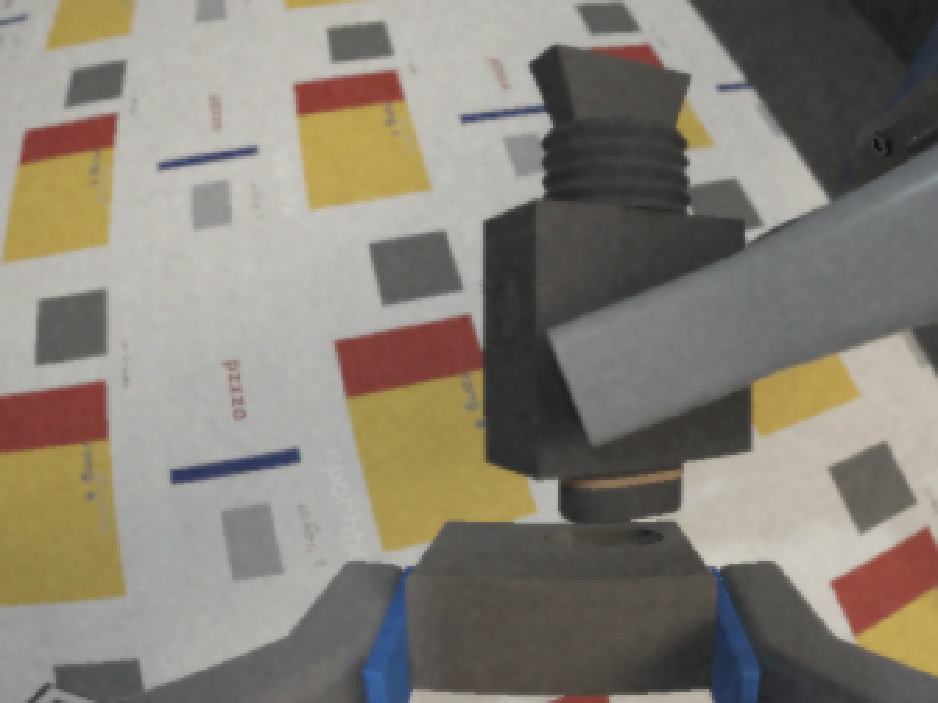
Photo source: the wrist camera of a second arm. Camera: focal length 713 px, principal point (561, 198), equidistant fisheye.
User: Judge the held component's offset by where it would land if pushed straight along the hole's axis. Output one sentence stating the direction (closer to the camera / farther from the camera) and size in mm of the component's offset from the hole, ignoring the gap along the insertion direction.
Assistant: The component is 11.6 mm closer to the camera.

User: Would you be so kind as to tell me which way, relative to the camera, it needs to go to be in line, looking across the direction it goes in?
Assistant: Away from the camera

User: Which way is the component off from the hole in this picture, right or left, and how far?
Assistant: Right, 2.4 mm
